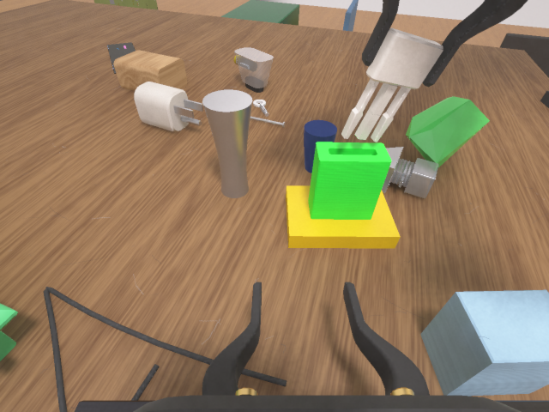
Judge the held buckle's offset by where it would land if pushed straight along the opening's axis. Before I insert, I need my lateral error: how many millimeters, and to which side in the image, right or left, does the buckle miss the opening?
2 mm, right
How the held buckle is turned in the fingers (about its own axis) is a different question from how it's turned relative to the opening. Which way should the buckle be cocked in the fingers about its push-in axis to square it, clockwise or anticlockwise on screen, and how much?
clockwise, 17°
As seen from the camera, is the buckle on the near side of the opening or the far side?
far
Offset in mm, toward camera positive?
-2 mm
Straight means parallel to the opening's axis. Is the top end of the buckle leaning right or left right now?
Right
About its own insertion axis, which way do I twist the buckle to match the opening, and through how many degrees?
Clockwise, through 17 degrees.
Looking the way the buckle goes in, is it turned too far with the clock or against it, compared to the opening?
Against it
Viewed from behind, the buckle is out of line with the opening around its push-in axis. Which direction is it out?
Counterclockwise
